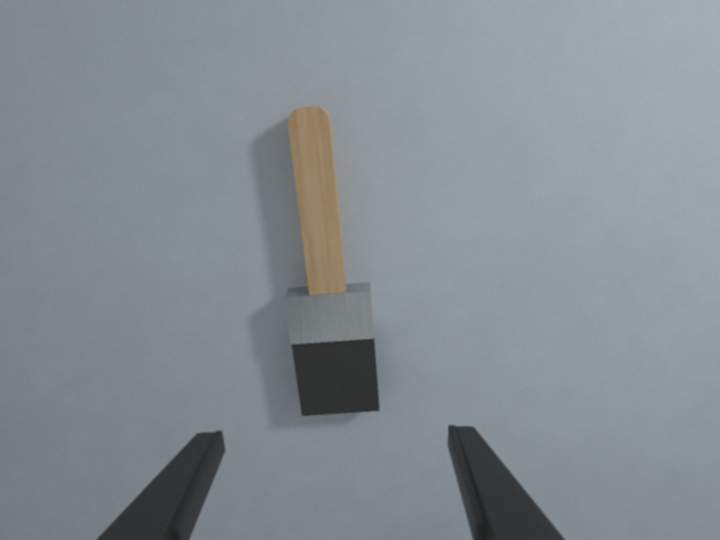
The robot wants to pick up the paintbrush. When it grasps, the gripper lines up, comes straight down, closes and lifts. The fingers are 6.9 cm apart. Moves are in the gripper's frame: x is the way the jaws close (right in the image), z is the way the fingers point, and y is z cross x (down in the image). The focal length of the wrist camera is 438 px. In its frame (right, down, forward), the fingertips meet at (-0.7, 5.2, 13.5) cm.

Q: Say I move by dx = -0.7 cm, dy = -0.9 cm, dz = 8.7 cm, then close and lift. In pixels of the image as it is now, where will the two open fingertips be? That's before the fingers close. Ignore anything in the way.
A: (259, 303) and (400, 300)

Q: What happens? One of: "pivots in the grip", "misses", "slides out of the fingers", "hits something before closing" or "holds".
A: misses

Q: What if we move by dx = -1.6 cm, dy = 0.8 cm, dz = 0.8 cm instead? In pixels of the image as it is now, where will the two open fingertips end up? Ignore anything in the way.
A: (188, 442) and (395, 437)

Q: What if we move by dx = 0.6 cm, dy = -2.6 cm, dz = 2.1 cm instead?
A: (250, 333) and (456, 327)

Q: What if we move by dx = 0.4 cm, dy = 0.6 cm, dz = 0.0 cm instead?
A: (241, 456) and (461, 451)

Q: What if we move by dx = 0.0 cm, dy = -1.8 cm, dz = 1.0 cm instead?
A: (226, 373) and (443, 367)

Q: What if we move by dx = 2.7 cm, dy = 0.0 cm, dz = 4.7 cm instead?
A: (324, 358) and (492, 354)

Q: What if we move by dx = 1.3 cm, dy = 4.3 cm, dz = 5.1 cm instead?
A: (297, 440) and (450, 436)

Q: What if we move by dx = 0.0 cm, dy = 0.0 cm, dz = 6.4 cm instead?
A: (266, 341) and (420, 337)

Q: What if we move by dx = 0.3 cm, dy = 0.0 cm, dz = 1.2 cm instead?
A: (243, 415) and (448, 410)
